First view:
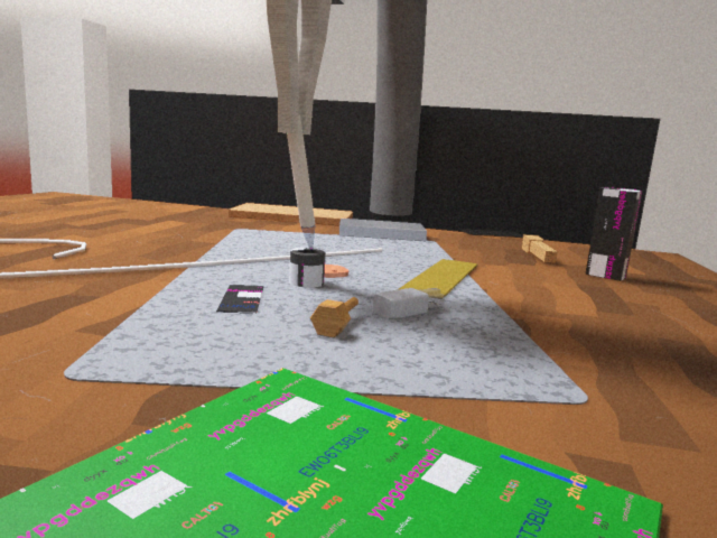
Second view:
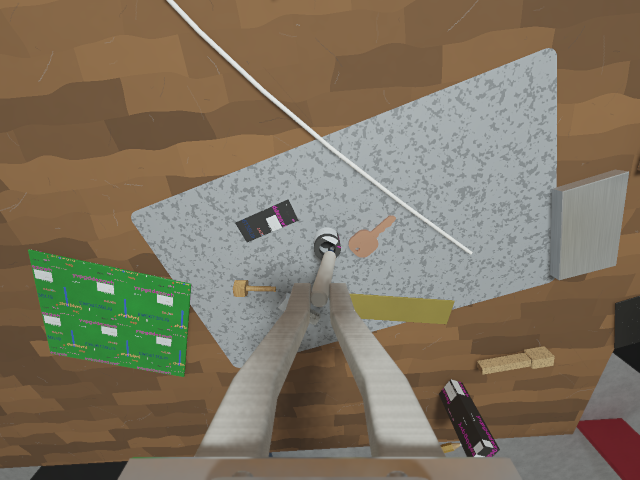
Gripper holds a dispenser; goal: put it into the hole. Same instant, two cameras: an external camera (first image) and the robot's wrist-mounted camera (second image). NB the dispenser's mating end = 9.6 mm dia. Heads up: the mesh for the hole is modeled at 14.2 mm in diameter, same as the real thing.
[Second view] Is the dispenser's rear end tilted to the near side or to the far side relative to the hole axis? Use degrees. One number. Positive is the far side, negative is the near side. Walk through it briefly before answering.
Tip at (331, 250)
50 mm back along its center line: (325, 272)
If it were straight, that would be at (334, 282)
The difference has a component of 10.2 px to the near side
At about 1.28 px/mm, that's 10.2 / 1.28 = 8.0 mm
Its rear end leans asin(8.0 / 50) = 9° that way, so its tip points to the far side
Answer: -9
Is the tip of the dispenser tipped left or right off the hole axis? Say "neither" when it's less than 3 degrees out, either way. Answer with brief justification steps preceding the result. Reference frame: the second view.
Tip at (331, 250)
50 mm back along its center line: (325, 272)
If it were straight, that would be at (334, 282)
The difference has a component of 8.0 px left
At about 1.5 px/mm, that's 8.0 / 1.5 = 5.3 mm
Its rear end leans asin(5.3 / 50) = 6° that way, so its tip points right
Answer: Right
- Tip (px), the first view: (311, 250)
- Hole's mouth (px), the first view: (308, 251)
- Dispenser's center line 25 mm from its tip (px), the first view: (306, 213)
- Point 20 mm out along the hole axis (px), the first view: (309, 221)
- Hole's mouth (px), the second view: (327, 249)
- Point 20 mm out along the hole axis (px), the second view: (328, 260)
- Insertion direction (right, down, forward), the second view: [0.00, -0.40, 0.92]
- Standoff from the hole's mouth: 0.3 mm
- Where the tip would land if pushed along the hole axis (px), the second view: (331, 250)
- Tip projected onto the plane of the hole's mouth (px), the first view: (311, 250)
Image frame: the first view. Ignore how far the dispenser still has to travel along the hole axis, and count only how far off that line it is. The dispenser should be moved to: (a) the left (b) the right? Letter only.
a
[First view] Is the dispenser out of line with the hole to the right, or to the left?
right
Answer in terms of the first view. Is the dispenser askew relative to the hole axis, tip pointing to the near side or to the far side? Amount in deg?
Far side, 3 degrees
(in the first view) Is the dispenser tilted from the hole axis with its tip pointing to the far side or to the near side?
Far side
